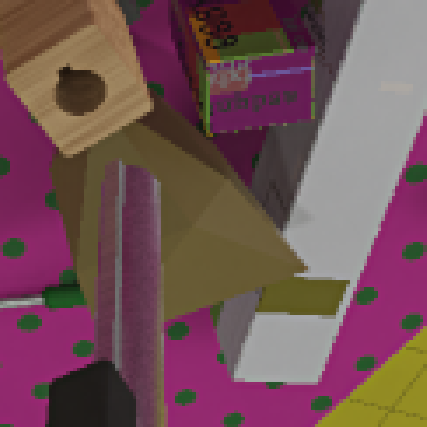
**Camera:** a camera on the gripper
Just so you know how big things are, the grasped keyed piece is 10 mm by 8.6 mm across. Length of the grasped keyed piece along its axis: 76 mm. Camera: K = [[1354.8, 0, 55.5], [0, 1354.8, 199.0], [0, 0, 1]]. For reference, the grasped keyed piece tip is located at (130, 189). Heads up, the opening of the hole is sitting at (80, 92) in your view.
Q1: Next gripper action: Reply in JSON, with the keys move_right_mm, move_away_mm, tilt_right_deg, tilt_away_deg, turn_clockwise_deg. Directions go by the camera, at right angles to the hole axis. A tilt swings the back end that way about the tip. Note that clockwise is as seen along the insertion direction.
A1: {"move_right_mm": -3.7, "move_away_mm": 0.0, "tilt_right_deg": 8, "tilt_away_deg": 9, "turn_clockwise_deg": -2}
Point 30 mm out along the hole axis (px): (108, 202)
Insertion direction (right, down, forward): [-0.12, -0.60, 0.79]
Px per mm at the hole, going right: 6.1
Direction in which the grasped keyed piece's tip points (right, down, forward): [0.05, -0.50, 0.86]
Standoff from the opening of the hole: 28.5 mm
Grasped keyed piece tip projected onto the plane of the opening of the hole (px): (102, 86)
